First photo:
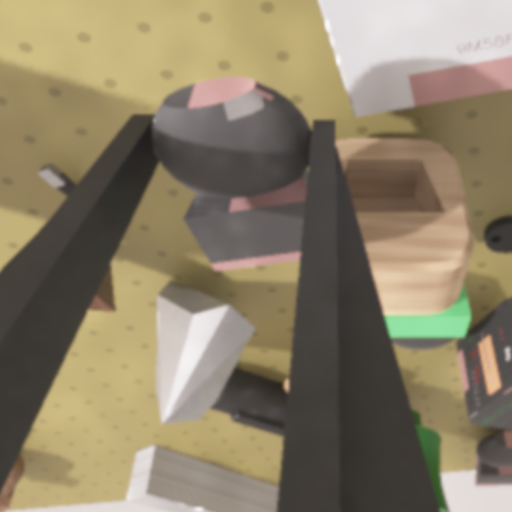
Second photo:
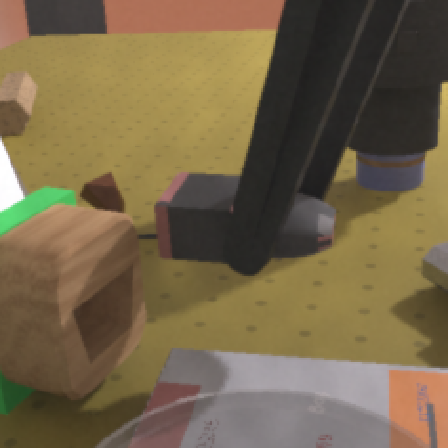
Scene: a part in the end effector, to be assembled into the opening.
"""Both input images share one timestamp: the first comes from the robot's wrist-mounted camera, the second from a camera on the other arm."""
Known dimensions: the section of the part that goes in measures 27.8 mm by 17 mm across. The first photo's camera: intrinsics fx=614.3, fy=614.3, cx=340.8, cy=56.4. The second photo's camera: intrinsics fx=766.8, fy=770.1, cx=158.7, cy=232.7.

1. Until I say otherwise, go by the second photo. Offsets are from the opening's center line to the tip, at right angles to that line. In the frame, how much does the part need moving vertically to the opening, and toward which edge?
29.3 mm, toward the bottom edge
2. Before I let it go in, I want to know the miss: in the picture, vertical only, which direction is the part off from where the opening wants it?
Up
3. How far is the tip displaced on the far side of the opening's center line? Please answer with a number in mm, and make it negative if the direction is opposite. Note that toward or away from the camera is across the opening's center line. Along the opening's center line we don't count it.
15.6
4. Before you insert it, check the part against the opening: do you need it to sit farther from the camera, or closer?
Closer
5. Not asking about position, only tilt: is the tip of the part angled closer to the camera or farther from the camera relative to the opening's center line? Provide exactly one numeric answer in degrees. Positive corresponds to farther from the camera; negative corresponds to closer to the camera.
-14.6
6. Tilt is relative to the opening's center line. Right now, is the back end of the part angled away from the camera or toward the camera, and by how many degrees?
Away from the camera, 14.6 degrees
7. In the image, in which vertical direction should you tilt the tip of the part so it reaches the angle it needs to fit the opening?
Up
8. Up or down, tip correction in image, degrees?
Up 5.4°
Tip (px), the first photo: (277, 233)
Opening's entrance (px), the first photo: (387, 184)
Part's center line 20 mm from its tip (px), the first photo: (250, 178)
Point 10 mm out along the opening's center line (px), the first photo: (390, 159)
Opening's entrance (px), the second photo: (108, 315)
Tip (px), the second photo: (167, 216)
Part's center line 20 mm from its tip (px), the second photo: (237, 221)
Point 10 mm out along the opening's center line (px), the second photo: (140, 323)
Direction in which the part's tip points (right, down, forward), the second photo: [-0.97, -0.07, 0.24]
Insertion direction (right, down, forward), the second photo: [-0.87, -0.14, 0.48]
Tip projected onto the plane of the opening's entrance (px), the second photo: (156, 214)
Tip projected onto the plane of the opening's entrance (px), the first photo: (277, 242)
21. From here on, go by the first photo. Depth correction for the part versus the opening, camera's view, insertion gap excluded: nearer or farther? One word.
farther
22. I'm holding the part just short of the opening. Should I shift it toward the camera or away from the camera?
I should shift it away from the camera.
